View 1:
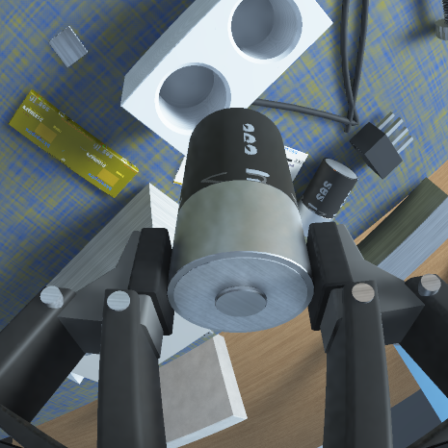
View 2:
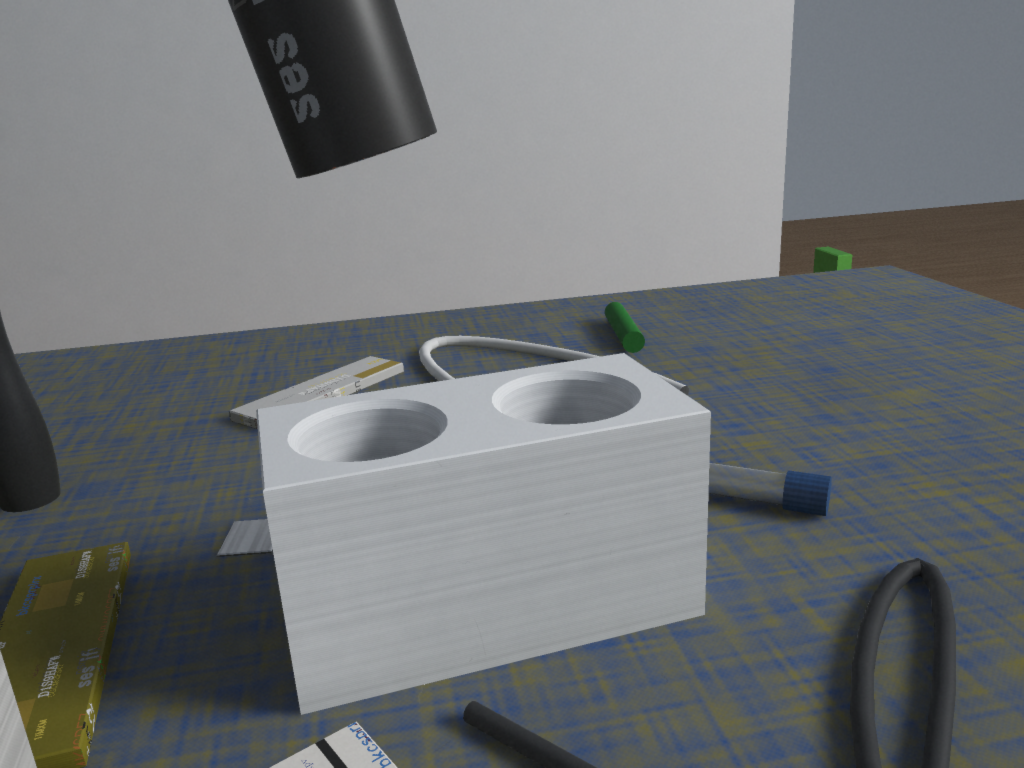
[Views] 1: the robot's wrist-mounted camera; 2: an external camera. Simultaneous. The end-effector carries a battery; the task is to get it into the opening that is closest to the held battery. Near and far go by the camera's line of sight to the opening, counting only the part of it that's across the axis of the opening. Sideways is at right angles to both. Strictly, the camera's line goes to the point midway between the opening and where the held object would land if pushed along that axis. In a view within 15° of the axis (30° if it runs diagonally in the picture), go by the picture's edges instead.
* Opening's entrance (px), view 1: (193, 100)
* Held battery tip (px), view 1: (235, 149)
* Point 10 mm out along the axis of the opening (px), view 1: (196, 106)
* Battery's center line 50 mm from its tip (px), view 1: (239, 262)
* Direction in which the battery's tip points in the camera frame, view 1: [-0.01, -0.55, 0.83]
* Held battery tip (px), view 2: (367, 155)
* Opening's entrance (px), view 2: (368, 427)
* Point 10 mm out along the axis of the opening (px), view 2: (364, 390)
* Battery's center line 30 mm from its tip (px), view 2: (318, 16)
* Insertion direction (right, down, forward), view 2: [0.05, 0.94, 0.34]
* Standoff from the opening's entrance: 65.4 mm
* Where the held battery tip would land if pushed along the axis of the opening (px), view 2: (396, 425)
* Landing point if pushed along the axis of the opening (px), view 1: (204, 92)

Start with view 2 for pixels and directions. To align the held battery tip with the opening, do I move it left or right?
Left

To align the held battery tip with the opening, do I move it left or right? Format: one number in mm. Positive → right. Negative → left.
-6.9

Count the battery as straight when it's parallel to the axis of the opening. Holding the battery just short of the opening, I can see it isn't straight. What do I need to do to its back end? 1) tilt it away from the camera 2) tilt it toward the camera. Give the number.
2

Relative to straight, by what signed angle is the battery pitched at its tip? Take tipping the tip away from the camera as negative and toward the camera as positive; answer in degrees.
+3°

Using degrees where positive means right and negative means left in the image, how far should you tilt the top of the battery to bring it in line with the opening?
14°

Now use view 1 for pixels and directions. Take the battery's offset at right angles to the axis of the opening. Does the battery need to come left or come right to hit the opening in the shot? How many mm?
Left, 6.9 mm
